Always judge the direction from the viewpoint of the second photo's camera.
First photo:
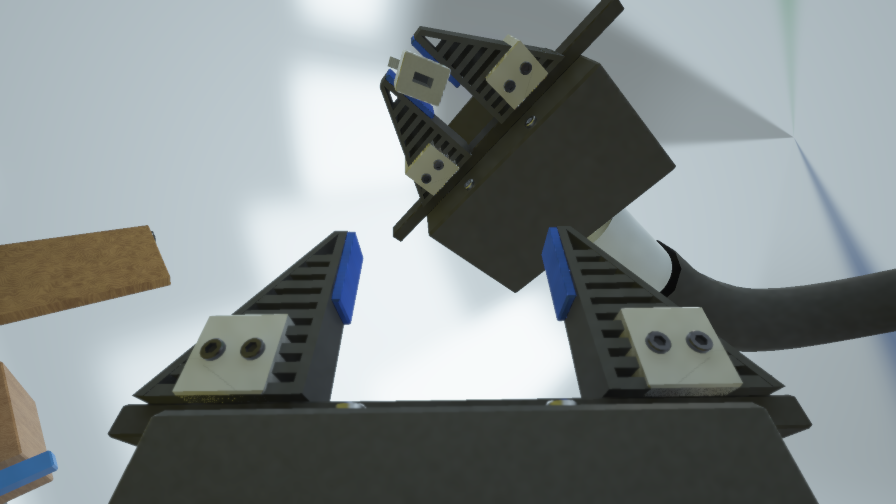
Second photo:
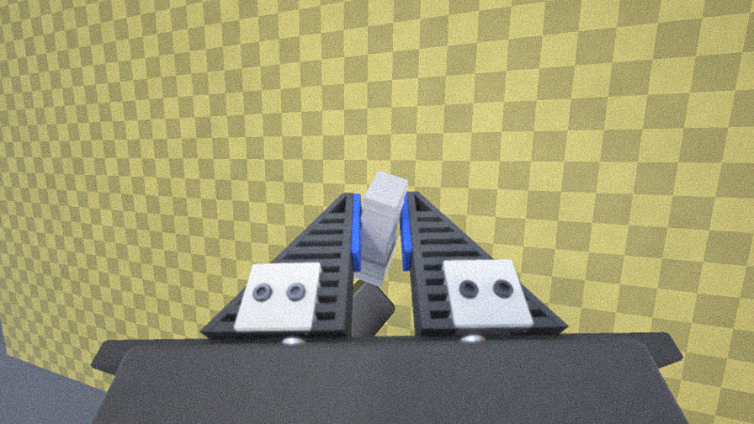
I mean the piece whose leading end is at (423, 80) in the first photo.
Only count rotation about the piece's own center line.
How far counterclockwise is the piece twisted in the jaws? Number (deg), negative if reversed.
-20.7
